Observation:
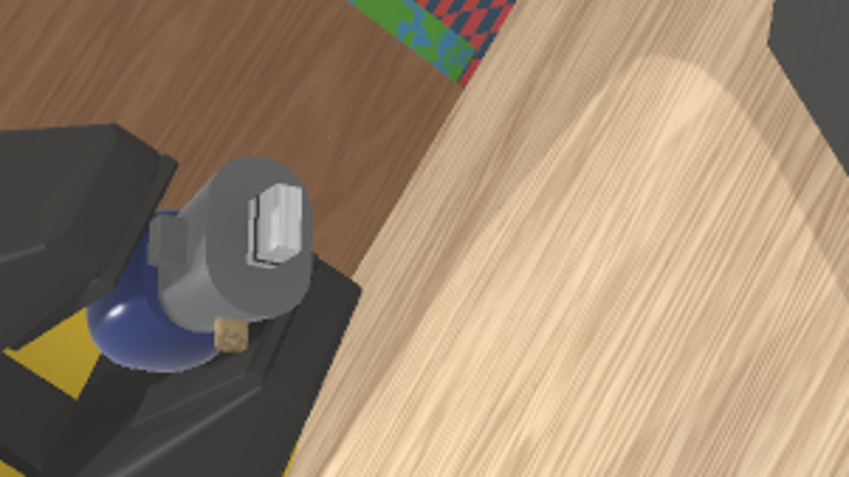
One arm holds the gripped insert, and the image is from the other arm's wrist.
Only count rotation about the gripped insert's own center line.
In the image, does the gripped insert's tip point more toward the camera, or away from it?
Toward

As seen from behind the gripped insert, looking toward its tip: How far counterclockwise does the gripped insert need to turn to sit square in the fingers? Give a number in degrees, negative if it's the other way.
23

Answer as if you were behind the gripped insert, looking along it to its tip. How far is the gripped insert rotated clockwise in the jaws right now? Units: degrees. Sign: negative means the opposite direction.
23

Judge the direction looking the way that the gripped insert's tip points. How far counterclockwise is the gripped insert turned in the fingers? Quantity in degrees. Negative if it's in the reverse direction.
-23

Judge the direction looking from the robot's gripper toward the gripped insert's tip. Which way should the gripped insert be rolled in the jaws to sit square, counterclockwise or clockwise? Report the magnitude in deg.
Counterclockwise, 23 deg
